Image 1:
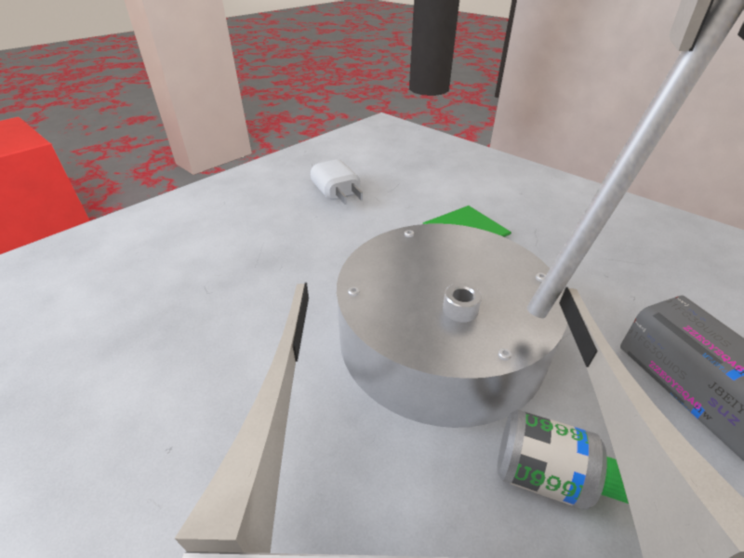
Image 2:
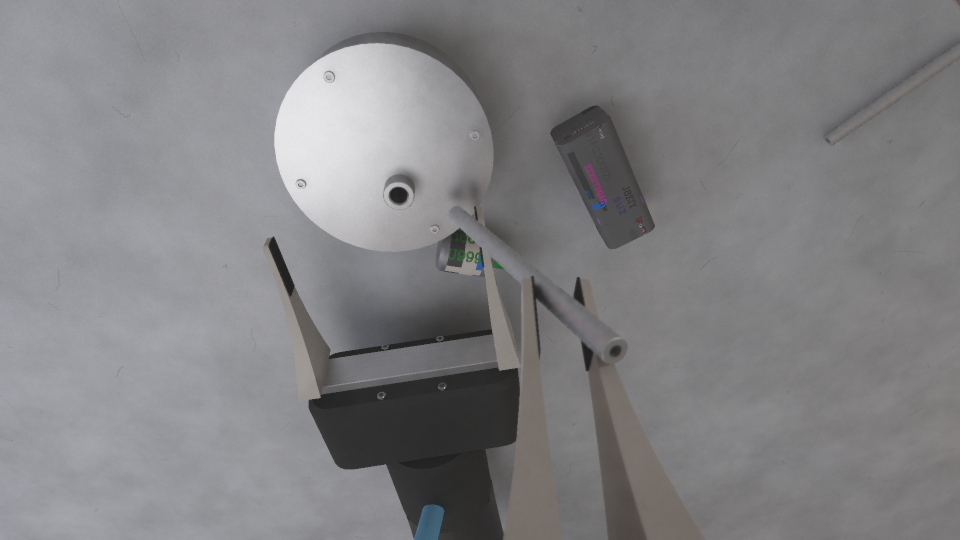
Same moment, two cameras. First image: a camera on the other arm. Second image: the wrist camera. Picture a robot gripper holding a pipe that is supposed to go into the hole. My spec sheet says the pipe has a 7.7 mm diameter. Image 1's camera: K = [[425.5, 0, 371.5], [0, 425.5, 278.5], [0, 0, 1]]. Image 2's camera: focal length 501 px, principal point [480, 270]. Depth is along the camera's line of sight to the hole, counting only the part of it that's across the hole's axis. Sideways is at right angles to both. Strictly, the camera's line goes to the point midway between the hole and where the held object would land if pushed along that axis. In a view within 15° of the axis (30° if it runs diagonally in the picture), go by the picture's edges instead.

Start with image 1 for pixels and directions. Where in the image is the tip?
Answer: [536, 311]
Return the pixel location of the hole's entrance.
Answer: [463, 294]
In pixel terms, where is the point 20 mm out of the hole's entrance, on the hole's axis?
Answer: [470, 255]
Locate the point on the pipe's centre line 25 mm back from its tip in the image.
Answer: [570, 257]
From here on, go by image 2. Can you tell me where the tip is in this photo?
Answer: [456, 213]
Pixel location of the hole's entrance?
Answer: [398, 196]
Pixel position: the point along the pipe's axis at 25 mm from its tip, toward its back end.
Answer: [473, 228]
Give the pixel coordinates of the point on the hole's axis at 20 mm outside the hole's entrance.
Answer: [396, 214]
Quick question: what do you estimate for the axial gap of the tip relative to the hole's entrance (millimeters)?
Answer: 2.5
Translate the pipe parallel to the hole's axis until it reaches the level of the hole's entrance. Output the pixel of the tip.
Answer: [455, 211]
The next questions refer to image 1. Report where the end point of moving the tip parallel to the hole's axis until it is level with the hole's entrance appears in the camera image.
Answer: [534, 316]
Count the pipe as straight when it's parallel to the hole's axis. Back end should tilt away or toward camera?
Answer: toward
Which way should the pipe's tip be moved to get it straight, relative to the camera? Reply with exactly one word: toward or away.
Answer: away
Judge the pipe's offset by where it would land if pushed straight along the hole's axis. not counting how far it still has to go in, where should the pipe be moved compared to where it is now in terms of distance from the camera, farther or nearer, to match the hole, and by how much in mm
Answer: farther, 2.1 mm
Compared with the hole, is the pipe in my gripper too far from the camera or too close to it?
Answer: It's too close to the camera.
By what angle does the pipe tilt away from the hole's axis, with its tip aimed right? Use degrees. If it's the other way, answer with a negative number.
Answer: -12
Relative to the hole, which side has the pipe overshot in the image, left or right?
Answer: Right
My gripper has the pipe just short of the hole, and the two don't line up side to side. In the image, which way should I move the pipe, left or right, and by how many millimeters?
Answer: Left, 28.6 mm
